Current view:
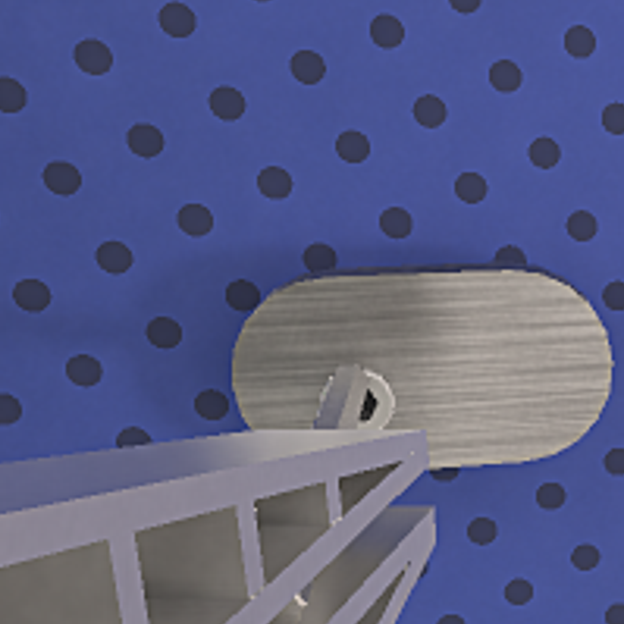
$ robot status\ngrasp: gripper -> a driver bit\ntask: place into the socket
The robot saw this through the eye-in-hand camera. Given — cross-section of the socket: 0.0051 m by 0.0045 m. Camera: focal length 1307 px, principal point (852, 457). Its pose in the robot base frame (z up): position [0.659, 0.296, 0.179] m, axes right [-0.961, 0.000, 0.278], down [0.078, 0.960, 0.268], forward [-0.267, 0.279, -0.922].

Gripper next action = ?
Shift the driver bit 3.1 mm down in the image. Then slide it straight in.

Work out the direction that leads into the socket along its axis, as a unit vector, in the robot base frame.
[0.00, 0.00, -1.00]

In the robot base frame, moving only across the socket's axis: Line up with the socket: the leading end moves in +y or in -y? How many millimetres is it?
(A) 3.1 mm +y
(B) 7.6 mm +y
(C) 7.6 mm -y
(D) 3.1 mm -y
A

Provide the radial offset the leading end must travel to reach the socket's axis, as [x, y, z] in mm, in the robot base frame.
[-0.5, 3.1, 0.0]

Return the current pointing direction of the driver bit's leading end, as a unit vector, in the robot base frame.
[0.00, 0.00, -1.00]

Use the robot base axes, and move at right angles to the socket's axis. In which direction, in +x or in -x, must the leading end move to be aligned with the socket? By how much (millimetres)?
-x, 0.5 mm
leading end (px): (350, 380)
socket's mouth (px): (357, 404)
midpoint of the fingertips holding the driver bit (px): (351, 485)
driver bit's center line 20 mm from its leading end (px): (336, 419)
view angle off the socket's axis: 13.9°
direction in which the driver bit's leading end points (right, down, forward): [-0.28, -0.27, 0.92]
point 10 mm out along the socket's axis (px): (350, 423)

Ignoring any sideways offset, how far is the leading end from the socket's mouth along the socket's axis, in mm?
Hard to tell from nearly end-on: roughly 0 to 9 mm. A side view would settle it.
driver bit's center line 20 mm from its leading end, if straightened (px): (336, 419)
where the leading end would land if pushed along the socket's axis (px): (350, 380)
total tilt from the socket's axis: 0.2°
